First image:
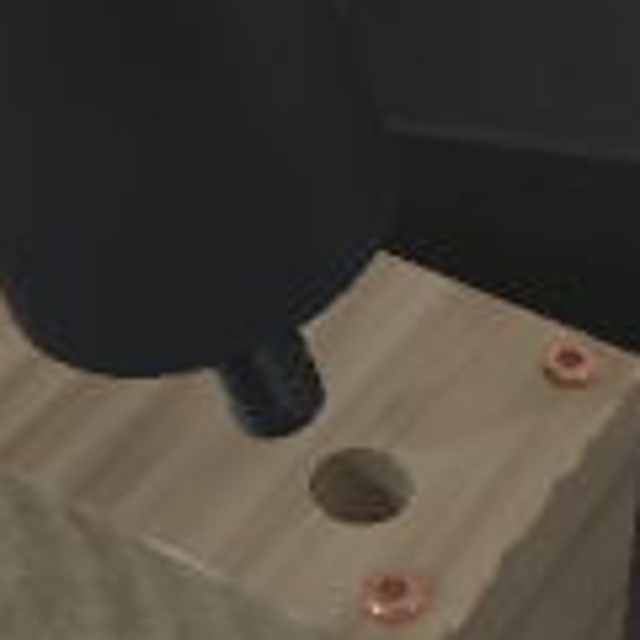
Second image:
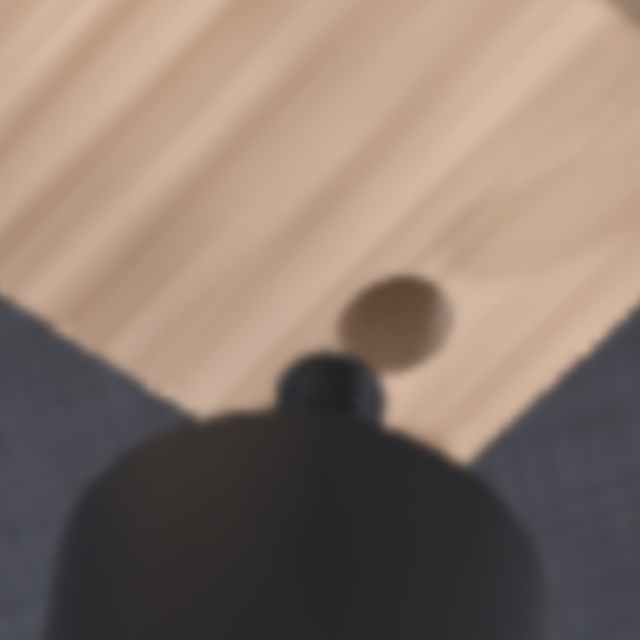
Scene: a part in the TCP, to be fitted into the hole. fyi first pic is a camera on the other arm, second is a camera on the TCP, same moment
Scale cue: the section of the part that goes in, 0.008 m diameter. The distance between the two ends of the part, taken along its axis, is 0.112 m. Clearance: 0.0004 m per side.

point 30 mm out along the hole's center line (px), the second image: (485, 601)
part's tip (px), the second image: (331, 392)
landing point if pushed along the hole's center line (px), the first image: (282, 480)
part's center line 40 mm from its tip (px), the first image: (121, 43)
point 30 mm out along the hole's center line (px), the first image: (362, 213)
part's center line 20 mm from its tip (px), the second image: (302, 583)

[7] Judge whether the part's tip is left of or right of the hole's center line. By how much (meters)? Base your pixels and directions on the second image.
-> left, 0.006 m

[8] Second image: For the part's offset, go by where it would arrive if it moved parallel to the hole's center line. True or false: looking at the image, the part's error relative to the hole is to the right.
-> False
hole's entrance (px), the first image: (361, 486)

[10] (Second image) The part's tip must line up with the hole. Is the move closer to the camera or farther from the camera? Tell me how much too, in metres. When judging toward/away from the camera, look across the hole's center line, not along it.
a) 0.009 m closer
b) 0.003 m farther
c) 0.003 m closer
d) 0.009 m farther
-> b

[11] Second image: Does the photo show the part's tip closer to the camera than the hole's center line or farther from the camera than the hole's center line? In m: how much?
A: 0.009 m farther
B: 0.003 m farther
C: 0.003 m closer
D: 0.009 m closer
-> C

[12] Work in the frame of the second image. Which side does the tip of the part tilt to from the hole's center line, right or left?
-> right
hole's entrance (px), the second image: (395, 325)
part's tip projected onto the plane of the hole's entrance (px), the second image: (308, 315)
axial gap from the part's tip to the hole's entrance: 0.009 m
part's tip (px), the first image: (281, 405)

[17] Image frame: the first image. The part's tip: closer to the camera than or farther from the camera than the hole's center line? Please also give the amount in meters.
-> farther, 0.001 m
